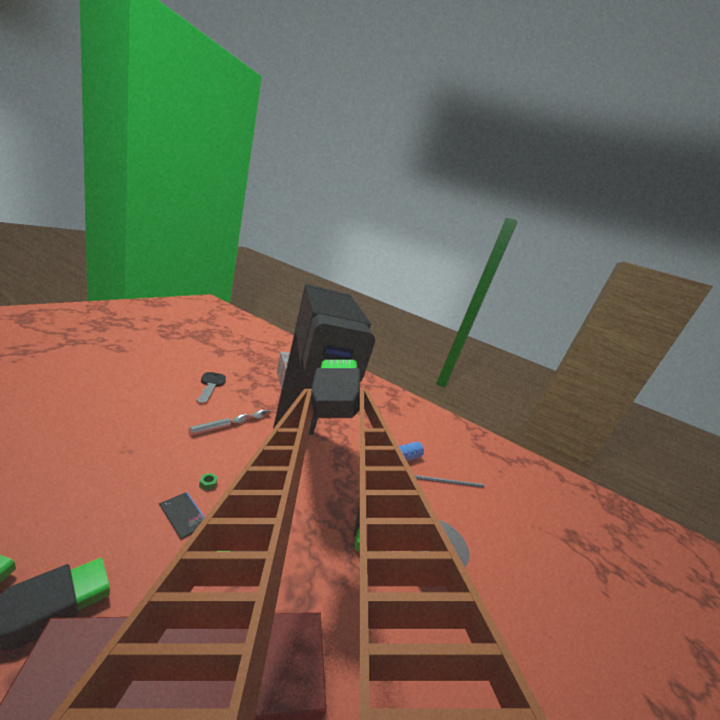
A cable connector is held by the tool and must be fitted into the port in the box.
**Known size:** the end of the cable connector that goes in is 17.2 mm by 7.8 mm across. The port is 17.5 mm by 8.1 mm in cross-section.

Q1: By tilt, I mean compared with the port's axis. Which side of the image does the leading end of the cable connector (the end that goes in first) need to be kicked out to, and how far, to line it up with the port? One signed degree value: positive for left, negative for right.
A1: 13°

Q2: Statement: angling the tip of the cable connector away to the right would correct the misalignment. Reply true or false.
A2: false

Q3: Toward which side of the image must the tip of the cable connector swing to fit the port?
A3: Left

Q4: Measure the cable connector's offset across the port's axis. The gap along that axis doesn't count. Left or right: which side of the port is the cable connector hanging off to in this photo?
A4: left

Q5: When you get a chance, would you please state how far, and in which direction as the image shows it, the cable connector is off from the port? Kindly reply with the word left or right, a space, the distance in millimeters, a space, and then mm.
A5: left 2 mm

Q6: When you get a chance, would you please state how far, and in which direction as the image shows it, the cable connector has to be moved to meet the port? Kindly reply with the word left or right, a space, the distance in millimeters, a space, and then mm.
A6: right 2 mm

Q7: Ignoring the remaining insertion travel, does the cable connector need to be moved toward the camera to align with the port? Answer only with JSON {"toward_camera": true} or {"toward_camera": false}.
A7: {"toward_camera": false}

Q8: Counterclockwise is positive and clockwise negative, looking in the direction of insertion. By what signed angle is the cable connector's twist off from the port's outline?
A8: +17°

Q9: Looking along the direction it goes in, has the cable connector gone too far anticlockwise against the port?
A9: Yes

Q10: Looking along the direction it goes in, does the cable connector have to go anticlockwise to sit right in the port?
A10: No
